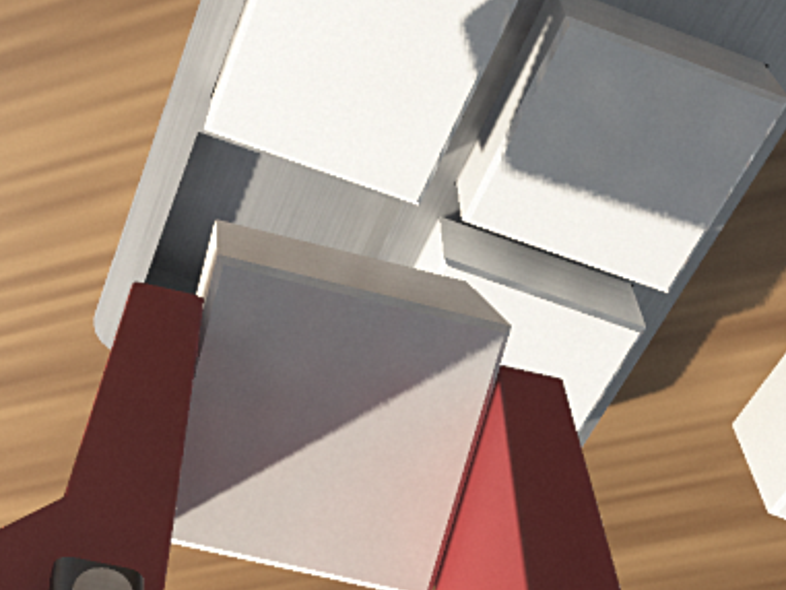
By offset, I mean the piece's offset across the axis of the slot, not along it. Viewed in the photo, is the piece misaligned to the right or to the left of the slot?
Right

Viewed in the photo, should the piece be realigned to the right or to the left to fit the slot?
Left

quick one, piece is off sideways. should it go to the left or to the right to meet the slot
to the left

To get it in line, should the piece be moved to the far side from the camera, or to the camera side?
To the far side from the camera, 6.7 mm.

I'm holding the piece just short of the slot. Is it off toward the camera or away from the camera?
It's off toward the camera.

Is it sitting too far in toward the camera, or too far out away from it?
Too far in toward the camera

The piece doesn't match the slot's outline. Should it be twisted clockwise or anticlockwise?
clockwise

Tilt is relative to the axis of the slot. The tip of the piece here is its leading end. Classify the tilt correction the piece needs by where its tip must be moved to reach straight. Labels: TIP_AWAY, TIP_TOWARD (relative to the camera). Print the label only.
TIP_TOWARD

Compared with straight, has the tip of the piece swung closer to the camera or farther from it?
farther

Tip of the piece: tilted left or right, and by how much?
Left by 5°
